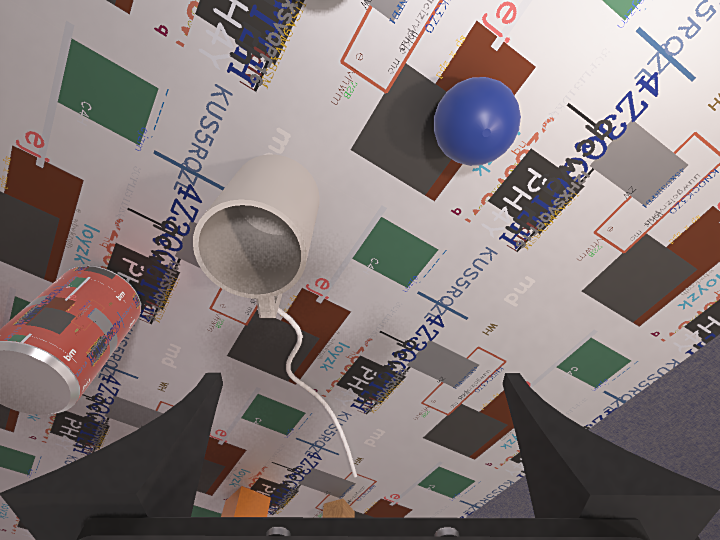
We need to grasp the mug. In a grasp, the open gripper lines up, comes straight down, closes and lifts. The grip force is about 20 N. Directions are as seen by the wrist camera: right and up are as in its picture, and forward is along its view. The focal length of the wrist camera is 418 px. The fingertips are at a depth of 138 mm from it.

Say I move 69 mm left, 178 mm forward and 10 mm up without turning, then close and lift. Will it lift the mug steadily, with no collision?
Yes.

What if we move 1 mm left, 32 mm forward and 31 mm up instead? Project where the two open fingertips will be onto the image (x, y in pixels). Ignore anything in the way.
(245, 282) and (473, 282)

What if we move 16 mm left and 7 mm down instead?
(174, 398) and (455, 398)

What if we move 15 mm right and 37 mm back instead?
(233, 416) and (617, 417)

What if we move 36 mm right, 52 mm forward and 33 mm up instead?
(339, 275) and (544, 275)

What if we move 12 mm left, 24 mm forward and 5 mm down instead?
(211, 375) and (452, 375)

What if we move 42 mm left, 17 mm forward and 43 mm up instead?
(123, 250) and (374, 250)

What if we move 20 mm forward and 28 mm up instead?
(239, 288) and (485, 288)

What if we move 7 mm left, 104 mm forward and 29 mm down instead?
(268, 381) and (429, 381)
